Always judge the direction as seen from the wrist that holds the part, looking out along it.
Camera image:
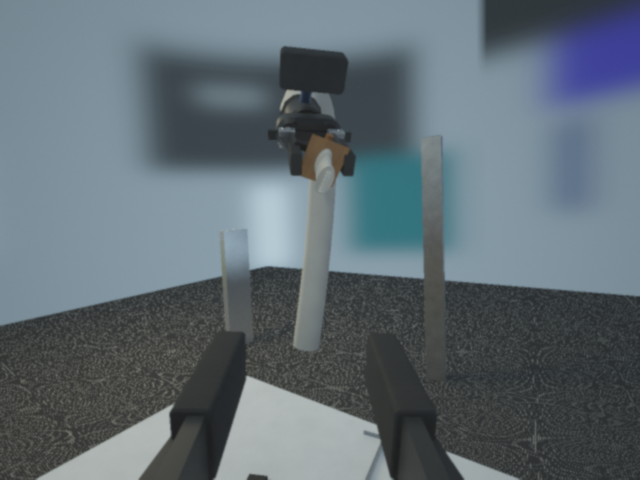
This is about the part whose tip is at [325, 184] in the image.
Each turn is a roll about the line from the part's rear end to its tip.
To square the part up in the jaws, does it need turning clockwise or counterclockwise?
clockwise

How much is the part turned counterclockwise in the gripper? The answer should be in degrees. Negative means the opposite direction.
17
